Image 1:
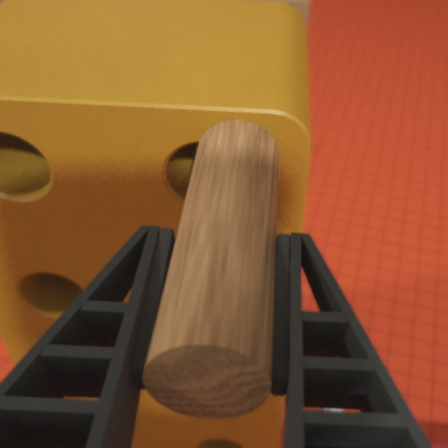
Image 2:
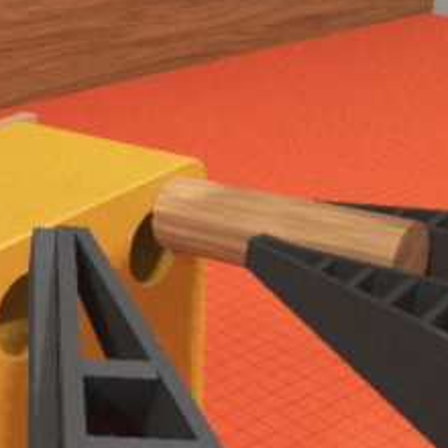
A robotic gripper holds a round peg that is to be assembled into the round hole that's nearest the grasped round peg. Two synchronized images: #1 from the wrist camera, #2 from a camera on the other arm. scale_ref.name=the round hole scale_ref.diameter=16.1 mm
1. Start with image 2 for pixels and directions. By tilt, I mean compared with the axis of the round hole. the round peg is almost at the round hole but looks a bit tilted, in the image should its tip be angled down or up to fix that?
its tip should be angled up.
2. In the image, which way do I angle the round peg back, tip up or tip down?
Tip up
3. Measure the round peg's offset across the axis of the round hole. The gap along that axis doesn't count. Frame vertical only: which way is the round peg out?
Toward the top
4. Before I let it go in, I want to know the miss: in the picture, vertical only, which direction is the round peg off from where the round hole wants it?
Up
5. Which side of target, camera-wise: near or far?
Far.
